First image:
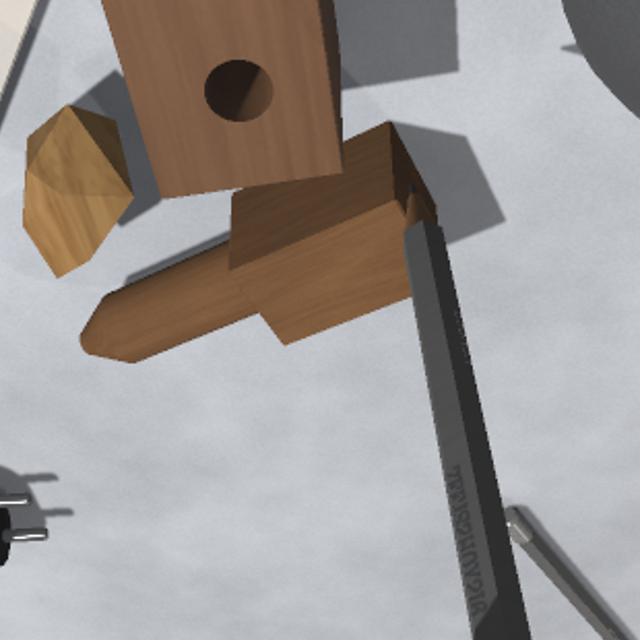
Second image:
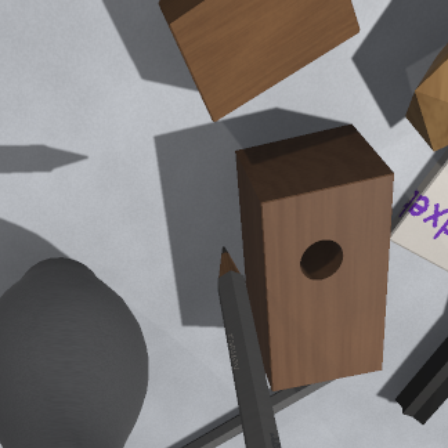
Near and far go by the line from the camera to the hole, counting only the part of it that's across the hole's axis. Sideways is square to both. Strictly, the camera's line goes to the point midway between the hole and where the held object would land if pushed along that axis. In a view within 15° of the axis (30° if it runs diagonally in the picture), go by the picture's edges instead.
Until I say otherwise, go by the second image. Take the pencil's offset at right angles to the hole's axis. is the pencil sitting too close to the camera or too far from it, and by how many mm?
too close to the camera, 25.3 mm
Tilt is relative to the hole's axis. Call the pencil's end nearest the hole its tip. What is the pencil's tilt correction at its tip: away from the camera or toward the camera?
The tip needs 4° away from the camera.
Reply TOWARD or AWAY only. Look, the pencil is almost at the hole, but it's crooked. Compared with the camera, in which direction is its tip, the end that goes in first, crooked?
TOWARD
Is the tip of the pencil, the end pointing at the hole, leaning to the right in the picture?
Yes
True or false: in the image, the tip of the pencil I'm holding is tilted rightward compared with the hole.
True
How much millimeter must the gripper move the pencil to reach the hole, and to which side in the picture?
22.2 mm to the right
